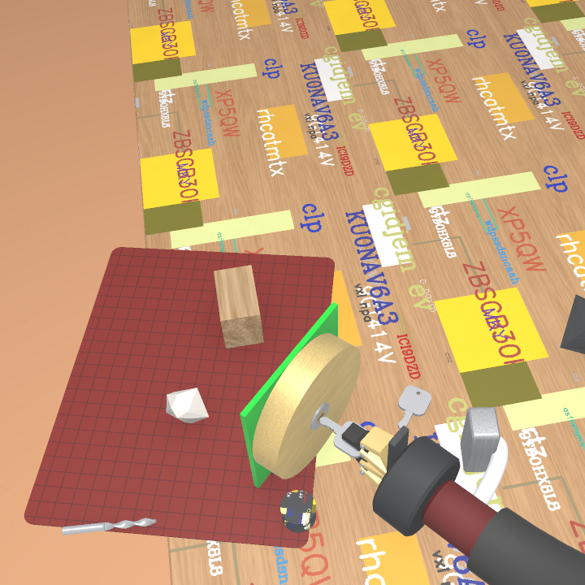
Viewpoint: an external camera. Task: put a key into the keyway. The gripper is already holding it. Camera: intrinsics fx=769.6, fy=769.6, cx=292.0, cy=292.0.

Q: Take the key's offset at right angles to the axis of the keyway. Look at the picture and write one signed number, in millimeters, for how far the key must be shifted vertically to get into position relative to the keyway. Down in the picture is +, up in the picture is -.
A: -1.9 mm
